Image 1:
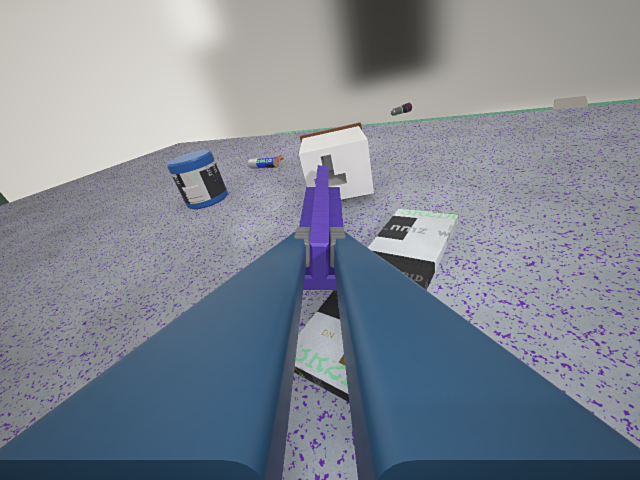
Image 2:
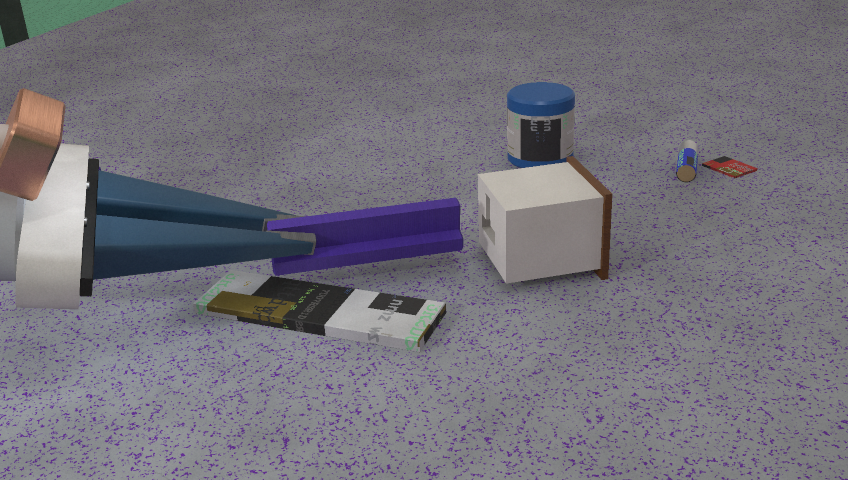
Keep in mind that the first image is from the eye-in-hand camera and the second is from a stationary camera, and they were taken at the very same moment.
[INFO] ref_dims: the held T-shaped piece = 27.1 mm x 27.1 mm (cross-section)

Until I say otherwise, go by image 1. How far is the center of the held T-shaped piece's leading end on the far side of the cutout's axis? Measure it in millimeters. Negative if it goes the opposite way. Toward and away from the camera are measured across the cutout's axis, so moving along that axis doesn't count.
+3
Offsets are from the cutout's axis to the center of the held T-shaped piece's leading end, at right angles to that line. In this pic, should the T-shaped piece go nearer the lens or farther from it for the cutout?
Nearer
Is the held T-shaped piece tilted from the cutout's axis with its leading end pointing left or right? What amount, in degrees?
1.4° right
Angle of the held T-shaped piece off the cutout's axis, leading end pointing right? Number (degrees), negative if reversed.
+1.4
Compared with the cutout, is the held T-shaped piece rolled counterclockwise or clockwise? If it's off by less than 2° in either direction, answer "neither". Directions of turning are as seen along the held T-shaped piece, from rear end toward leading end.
clockwise
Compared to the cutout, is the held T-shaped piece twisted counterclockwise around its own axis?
no
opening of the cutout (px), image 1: [328, 171]
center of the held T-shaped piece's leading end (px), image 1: [322, 181]
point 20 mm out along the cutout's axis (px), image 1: [329, 179]
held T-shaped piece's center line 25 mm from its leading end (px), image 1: [322, 193]
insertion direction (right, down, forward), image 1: [0.00, -0.52, 0.85]
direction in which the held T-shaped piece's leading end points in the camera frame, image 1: [0.02, -0.53, 0.85]
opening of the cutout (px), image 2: [488, 216]
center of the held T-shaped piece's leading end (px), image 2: [458, 219]
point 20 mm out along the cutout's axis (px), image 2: [456, 221]
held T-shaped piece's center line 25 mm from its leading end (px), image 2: [418, 224]
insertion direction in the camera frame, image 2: [0.97, -0.14, 0.19]
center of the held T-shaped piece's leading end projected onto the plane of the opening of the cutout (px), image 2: [485, 215]
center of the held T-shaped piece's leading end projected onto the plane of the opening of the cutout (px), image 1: [322, 174]
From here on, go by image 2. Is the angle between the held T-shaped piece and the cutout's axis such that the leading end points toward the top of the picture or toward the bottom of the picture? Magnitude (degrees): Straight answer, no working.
0.7° down
